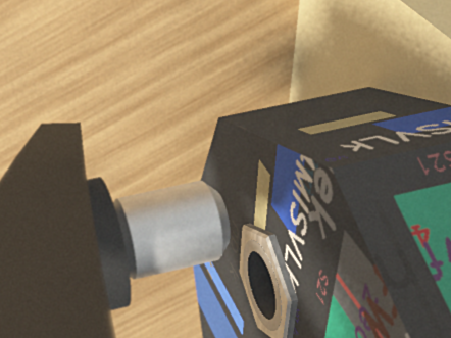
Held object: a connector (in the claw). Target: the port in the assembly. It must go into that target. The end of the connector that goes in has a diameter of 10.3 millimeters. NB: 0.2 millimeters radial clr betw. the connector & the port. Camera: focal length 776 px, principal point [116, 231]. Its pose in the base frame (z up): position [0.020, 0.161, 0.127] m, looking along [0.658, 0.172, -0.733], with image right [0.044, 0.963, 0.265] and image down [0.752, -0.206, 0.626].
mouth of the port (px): [261, 285]
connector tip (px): [219, 217]
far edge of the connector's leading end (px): [212, 221]
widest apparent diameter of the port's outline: 70 px
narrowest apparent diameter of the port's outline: 23 px
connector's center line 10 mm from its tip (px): [144, 234]
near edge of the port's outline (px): [273, 284]
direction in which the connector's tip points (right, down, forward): [0.96, -0.21, 0.15]
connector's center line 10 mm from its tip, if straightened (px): [144, 235]
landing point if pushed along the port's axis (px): [293, 201]
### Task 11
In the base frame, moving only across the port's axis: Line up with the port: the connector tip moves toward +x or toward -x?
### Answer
+x
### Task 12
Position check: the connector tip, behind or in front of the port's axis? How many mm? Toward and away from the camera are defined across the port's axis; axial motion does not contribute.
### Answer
20 mm in front
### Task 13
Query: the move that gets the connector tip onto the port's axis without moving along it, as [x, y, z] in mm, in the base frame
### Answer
[21.7, 0.3, -6.6]
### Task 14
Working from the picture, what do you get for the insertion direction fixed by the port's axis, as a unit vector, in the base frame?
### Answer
[-0.01, 1.00, 0.00]
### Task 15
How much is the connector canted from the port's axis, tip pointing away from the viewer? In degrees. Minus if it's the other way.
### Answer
0
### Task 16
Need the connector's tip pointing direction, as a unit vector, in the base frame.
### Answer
[-0.02, 1.00, 0.01]
